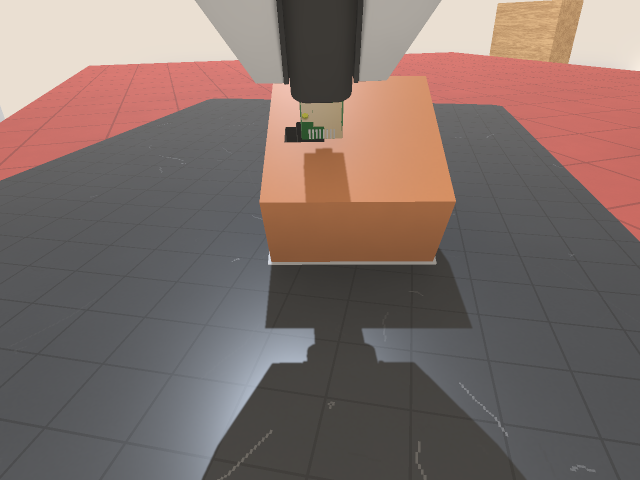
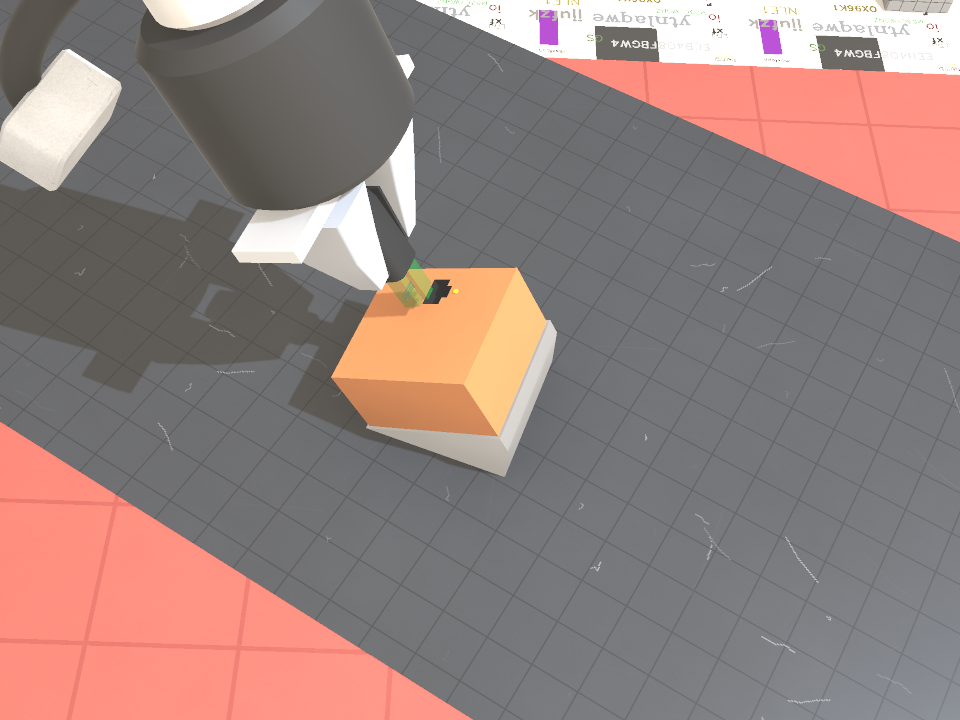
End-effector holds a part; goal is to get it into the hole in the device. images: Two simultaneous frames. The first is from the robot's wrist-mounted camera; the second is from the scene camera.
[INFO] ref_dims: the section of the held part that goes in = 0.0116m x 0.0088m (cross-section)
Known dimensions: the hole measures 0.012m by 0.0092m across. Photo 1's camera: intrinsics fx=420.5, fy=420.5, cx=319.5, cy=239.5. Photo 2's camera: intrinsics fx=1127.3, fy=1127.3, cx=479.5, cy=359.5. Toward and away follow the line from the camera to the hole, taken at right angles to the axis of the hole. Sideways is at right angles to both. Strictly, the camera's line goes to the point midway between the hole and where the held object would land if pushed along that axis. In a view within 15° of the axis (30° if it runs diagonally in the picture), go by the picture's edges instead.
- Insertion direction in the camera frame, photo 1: [0.01, 0.58, 0.82]
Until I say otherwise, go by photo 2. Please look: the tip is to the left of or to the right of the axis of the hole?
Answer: Left
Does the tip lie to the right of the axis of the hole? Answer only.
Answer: No
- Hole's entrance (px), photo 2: x=436, y=291
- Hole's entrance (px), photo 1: x=304, y=134
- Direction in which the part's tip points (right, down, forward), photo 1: [0.01, 0.52, 0.85]
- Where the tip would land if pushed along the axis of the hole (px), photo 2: x=423, y=302
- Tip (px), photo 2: x=418, y=295
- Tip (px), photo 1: x=321, y=131
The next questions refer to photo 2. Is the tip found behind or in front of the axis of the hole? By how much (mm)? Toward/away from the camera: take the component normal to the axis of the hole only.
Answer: 1.2 mm in front
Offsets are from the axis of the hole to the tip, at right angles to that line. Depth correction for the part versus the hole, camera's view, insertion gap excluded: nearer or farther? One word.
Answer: farther
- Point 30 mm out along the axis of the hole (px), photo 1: x=299, y=38
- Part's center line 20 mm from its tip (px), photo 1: x=320, y=72
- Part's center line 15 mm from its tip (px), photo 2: x=398, y=267
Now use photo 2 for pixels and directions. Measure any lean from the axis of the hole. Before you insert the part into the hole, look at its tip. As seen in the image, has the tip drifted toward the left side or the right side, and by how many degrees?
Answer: The right side, 2 degrees
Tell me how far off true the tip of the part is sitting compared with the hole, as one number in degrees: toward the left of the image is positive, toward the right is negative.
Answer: -2°
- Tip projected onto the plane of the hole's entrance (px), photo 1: x=321, y=141
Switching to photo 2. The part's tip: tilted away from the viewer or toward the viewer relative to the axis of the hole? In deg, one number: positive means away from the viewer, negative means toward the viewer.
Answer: -3
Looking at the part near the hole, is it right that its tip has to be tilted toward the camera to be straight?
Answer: No
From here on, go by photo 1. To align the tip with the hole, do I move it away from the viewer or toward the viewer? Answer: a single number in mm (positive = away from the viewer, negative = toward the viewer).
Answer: +3.6
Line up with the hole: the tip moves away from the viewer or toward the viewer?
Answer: Away
